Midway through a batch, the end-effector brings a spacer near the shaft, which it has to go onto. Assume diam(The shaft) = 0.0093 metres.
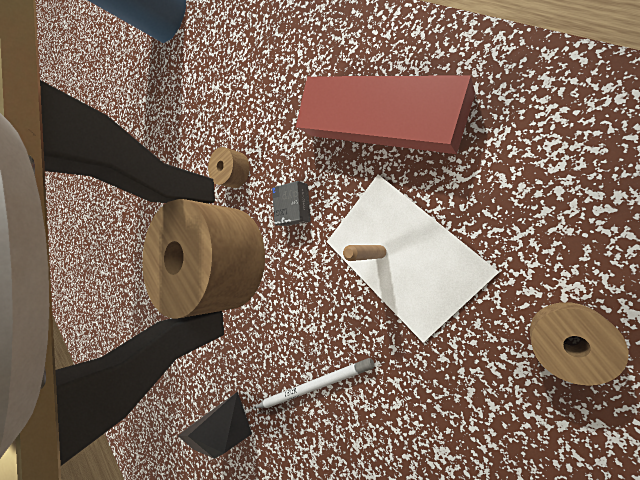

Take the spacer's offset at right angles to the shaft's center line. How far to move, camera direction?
4.6 mm toward the camera.
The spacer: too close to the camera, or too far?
Too far
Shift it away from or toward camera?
Toward
